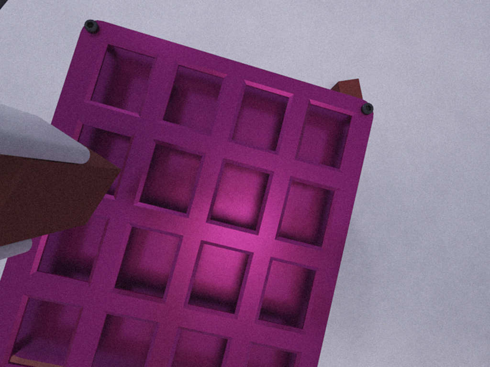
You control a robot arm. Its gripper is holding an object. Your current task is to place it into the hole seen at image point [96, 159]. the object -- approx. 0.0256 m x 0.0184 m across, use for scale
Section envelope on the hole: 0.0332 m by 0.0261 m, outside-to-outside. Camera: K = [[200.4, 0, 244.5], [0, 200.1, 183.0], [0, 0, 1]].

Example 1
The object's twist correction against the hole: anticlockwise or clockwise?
The twist correction is anticlockwise.
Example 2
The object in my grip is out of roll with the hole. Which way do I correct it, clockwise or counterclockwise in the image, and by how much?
Counterclockwise, by 19°.
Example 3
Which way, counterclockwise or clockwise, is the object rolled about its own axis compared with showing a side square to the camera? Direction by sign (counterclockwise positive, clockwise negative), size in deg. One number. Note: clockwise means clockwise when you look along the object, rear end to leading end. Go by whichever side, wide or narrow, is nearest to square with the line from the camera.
-33
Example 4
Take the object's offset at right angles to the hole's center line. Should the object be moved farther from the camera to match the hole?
Yes
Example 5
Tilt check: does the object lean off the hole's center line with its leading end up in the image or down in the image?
up
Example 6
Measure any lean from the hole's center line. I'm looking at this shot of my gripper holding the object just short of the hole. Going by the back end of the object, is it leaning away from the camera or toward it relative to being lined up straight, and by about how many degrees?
Away from the camera, 4°
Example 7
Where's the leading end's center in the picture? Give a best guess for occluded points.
[85, 184]
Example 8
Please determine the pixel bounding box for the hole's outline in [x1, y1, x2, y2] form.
[62, 123, 130, 195]
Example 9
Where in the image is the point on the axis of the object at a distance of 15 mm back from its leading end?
[47, 184]
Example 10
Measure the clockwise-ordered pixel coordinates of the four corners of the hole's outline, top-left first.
[81, 123], [130, 136], [112, 195], [62, 183]
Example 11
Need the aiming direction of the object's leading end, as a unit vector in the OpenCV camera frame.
[0.00, 0.00, 1.00]
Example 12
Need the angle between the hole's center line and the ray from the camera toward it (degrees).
33
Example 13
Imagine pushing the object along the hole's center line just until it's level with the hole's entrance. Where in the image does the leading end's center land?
[123, 186]
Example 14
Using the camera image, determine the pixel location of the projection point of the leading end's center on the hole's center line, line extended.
[48, 147]
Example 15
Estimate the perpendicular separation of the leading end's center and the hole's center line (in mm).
19.9
